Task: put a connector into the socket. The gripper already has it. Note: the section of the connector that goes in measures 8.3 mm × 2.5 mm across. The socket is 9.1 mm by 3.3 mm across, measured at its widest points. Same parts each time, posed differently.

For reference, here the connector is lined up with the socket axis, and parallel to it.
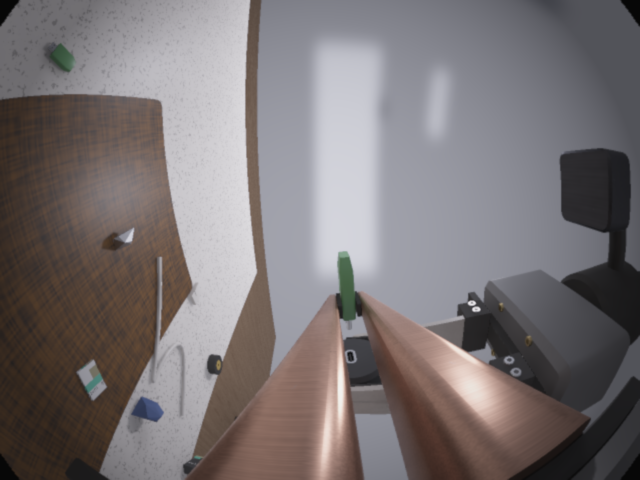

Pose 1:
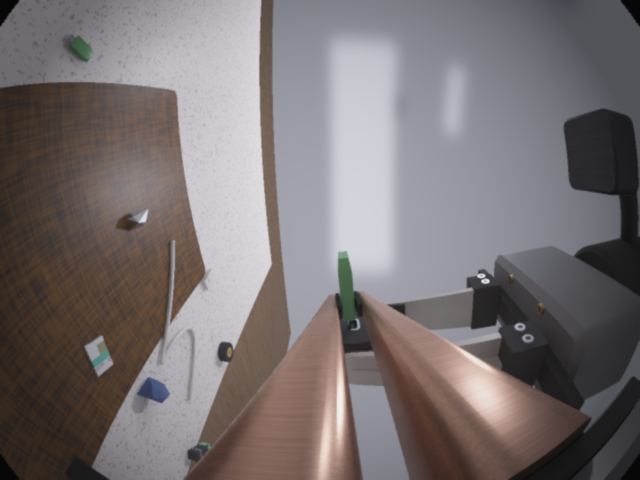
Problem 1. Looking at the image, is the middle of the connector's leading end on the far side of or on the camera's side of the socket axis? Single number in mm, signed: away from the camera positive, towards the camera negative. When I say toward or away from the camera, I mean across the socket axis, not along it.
-3.9
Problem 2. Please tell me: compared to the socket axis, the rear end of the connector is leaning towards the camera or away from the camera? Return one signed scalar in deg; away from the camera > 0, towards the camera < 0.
-1
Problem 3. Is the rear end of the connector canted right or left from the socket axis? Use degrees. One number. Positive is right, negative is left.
-1
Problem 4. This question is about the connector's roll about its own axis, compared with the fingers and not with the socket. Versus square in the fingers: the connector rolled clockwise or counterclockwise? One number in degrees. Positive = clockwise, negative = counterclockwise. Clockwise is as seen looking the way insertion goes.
3
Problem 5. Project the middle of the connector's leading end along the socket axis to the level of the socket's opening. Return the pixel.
[349, 328]

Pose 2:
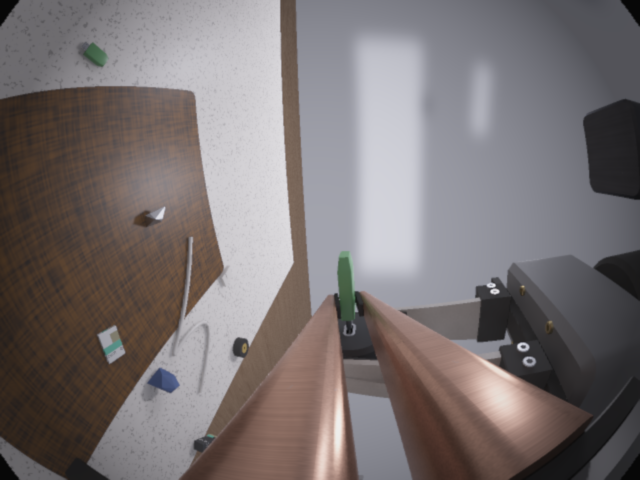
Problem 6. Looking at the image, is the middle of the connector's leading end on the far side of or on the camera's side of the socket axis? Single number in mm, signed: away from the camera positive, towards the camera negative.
0.0
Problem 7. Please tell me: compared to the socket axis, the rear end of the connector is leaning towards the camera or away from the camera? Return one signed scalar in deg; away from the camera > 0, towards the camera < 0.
0
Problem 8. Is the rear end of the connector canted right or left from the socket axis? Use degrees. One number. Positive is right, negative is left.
0
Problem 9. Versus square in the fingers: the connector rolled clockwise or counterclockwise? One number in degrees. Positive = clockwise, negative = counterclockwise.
11
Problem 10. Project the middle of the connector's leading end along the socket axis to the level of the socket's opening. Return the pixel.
[349, 329]

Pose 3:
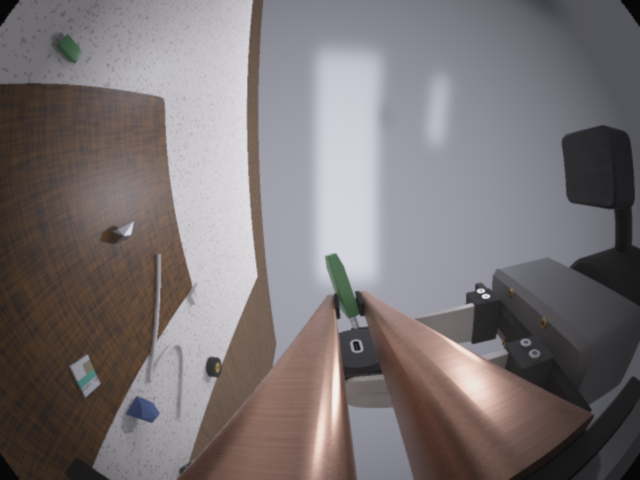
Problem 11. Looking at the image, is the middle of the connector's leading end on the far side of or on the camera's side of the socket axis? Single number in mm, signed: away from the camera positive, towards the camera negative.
1.4
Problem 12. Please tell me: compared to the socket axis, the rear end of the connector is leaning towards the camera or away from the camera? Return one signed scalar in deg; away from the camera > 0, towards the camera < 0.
7
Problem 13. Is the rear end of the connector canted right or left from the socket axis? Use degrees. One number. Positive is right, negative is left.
-15
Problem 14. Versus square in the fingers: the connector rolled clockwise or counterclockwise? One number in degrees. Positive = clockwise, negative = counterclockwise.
-8
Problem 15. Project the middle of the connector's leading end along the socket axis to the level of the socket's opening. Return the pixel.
[356, 344]

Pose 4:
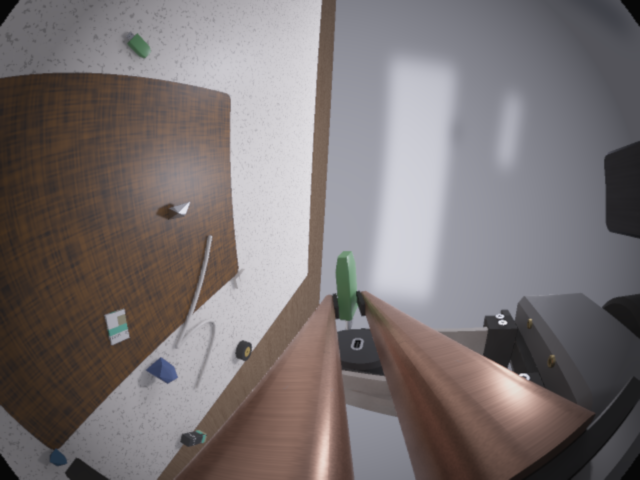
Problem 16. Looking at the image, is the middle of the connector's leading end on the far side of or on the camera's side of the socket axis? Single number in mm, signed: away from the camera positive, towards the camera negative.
0.5
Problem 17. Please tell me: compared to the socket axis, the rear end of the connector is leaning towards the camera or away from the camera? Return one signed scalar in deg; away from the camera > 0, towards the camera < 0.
-5
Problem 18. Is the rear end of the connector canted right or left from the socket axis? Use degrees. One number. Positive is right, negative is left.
-6
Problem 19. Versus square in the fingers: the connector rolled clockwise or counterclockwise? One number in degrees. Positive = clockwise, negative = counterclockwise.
20
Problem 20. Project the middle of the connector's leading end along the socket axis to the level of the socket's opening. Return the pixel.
[348, 342]

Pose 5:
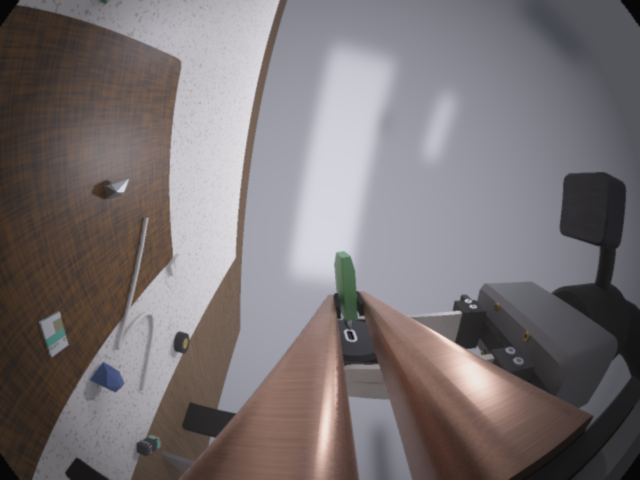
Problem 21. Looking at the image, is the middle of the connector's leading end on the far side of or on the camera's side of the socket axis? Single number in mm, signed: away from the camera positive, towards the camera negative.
-0.4
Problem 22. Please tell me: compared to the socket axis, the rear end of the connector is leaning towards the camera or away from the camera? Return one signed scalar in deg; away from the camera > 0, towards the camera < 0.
-2
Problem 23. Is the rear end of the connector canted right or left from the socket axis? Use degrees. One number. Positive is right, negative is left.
-10
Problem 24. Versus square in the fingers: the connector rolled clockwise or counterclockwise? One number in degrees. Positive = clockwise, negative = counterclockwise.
-10
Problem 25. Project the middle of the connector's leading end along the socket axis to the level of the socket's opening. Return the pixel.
[346, 335]

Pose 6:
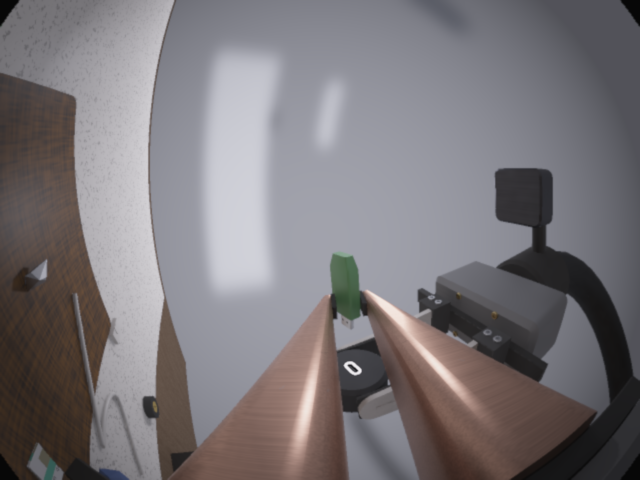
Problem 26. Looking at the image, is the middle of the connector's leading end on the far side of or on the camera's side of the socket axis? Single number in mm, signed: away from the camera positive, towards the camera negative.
1.3
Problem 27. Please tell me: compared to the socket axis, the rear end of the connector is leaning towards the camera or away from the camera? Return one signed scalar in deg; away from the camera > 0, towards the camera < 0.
0
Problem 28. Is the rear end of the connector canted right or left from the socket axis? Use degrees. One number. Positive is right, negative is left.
0
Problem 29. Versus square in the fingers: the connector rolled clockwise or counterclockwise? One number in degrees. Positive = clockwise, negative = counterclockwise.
-29
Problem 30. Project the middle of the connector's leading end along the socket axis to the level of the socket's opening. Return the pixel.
[350, 366]

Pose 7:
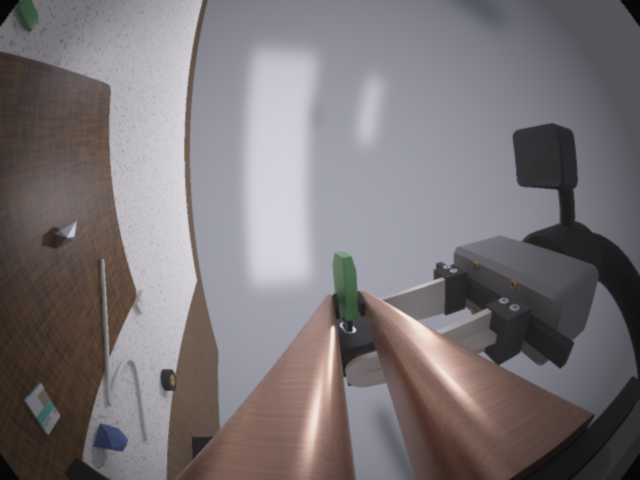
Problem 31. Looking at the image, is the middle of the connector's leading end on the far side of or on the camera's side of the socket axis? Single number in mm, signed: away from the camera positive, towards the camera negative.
-0.2
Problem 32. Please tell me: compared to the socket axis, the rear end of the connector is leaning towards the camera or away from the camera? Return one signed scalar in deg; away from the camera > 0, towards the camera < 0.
0
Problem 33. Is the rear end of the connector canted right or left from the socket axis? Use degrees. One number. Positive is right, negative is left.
0
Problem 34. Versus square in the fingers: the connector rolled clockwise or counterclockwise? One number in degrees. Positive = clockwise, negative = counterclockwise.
-17
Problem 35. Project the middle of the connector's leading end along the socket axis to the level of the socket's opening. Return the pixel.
[347, 327]
